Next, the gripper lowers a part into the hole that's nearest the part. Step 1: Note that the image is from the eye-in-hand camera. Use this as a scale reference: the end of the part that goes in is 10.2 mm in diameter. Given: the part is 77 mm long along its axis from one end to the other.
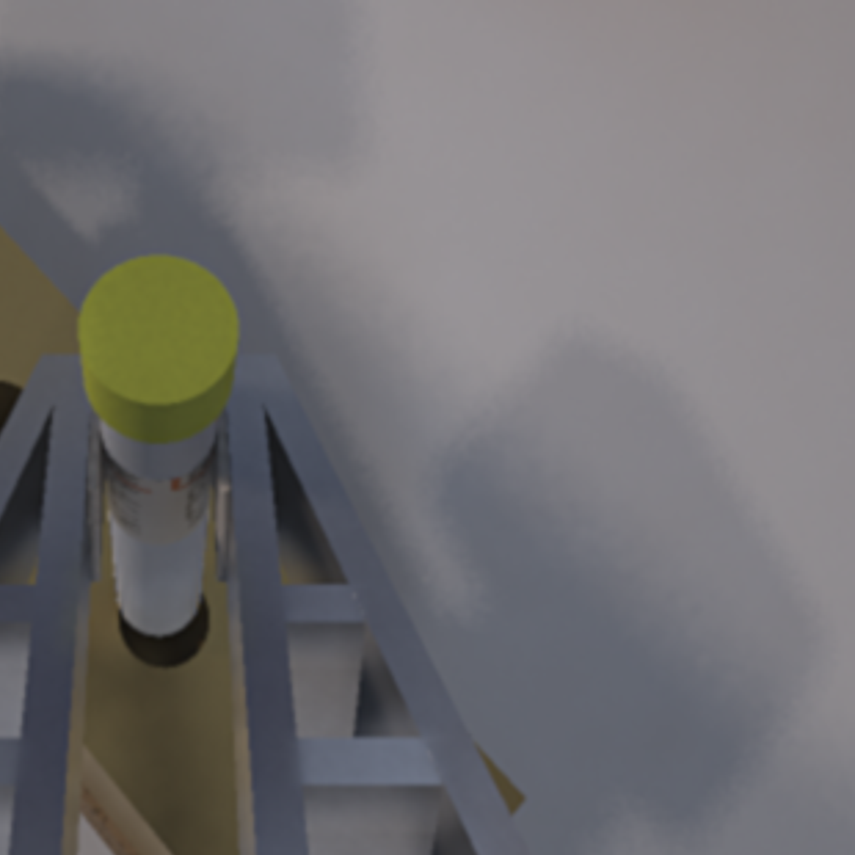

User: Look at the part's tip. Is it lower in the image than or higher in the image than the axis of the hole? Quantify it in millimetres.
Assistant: 2.3 mm higher
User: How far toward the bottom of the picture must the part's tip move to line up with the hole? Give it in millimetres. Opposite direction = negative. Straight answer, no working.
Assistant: 2.3
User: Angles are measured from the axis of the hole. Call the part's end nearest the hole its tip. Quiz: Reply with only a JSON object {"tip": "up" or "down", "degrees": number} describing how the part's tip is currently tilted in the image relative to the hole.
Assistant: {"tip": "down", "degrees": 4}
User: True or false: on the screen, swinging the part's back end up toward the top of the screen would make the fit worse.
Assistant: True
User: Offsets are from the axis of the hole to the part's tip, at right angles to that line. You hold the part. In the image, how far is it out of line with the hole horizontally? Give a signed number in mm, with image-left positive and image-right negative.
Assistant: +1.0 mm
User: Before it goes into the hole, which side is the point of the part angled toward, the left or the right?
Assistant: It's angled toward the right.
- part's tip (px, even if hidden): (158, 592)
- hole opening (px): (164, 618)
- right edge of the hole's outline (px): (210, 618)
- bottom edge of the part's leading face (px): (158, 632)
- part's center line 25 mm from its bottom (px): (158, 531)
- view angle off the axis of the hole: 11°
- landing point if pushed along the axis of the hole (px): (156, 598)
